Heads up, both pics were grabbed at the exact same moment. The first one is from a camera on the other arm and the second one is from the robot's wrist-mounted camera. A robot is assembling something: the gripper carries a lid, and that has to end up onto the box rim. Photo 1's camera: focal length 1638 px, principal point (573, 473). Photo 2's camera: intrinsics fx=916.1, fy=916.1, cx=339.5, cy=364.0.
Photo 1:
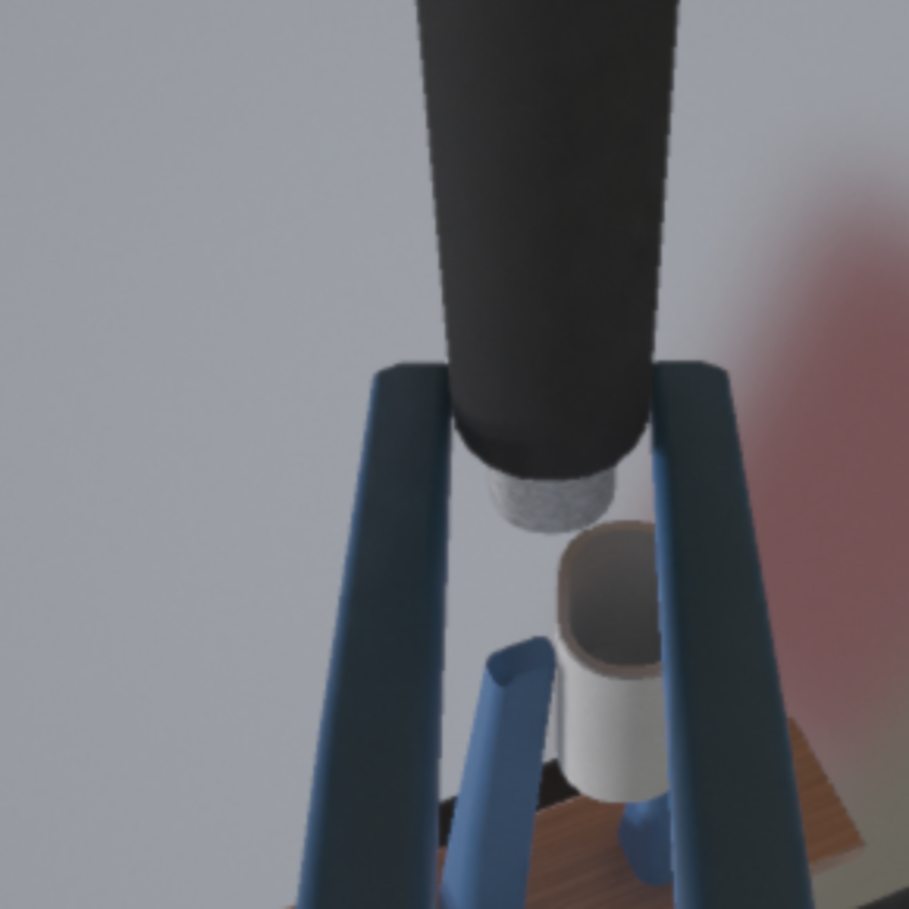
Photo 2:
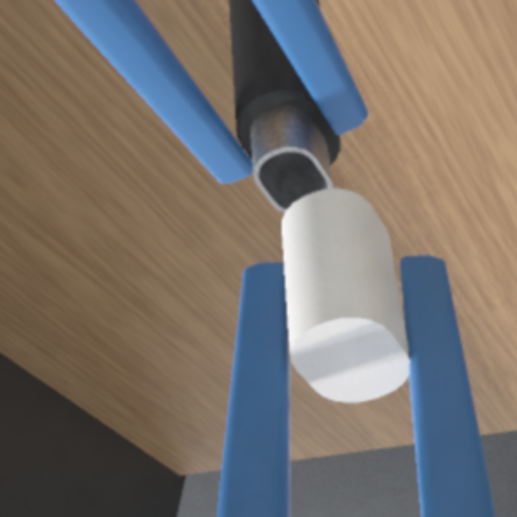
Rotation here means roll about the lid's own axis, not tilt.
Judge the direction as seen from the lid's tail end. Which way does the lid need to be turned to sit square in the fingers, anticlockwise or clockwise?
Clockwise
